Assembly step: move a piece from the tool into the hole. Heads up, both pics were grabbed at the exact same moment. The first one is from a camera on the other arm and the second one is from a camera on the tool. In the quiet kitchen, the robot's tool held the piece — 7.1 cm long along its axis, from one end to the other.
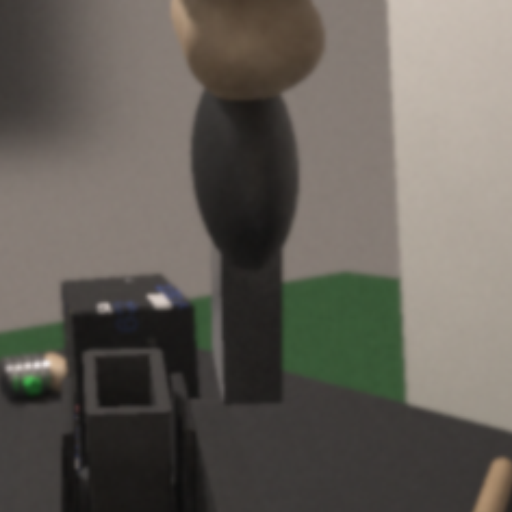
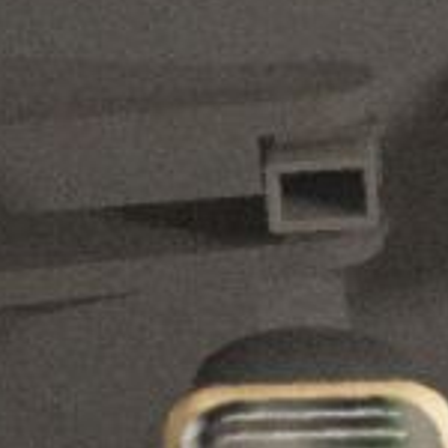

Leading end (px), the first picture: [246, 379]
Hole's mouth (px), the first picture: [125, 379]
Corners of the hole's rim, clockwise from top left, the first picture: [95, 356], [149, 354], [157, 404], [98, 406]
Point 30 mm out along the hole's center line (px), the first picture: [120, 157]
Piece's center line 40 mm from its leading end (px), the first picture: [241, 61]
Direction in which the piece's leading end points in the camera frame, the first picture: [0.07, 0.95, 0.31]
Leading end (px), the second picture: [300, 299]
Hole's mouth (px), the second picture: [321, 195]
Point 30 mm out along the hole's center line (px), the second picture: [326, 278]
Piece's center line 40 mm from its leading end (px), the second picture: [309, 429]
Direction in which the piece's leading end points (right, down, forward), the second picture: [0.03, -0.27, 0.96]
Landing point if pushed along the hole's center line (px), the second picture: [300, 294]
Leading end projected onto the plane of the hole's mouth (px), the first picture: [246, 392]
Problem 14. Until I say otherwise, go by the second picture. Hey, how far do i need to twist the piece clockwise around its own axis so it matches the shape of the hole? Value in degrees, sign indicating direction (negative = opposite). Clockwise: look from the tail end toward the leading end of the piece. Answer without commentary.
-2
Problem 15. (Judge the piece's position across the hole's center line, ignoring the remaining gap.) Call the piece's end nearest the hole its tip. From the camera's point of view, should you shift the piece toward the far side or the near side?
The near side
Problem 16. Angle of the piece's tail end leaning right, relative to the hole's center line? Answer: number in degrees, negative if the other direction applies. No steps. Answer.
+1
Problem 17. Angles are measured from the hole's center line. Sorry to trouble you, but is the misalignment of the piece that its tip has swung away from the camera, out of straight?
Yes
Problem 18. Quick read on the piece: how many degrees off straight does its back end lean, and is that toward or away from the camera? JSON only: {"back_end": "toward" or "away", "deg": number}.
{"back_end": "toward", "deg": 2}
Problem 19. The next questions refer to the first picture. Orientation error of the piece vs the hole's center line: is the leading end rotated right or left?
Right
